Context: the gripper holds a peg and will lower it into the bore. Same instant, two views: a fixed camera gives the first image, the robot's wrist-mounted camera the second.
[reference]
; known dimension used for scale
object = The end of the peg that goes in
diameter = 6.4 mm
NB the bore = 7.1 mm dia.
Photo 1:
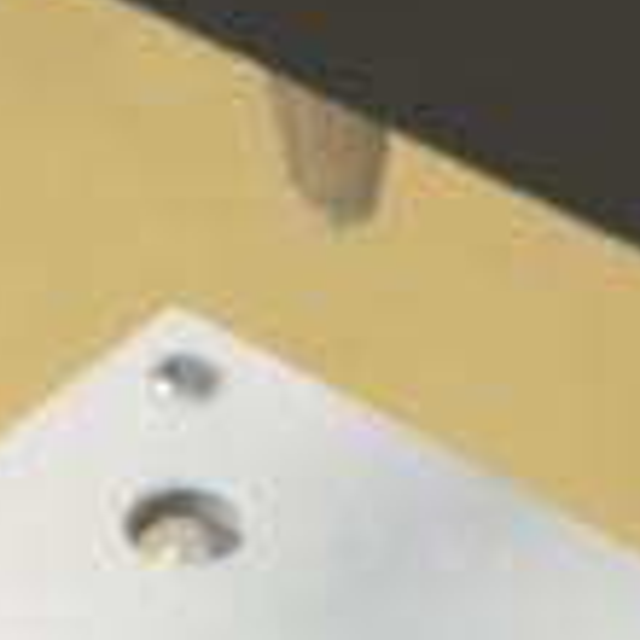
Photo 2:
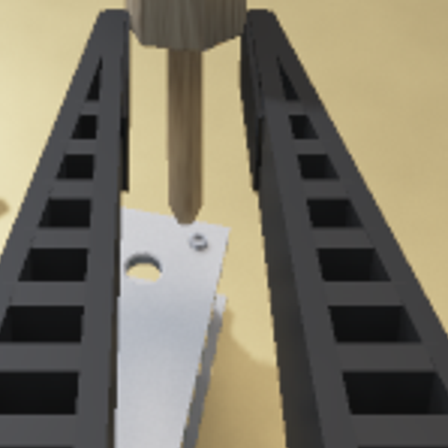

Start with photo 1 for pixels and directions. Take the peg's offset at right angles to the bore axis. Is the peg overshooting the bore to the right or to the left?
right
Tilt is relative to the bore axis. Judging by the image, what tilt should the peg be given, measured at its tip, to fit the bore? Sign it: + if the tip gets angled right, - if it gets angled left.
-12°
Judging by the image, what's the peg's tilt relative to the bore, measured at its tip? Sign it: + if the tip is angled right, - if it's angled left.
12°
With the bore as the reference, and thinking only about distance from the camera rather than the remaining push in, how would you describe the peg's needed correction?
Closer to the camera
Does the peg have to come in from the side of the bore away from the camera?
Yes
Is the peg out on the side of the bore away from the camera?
Yes
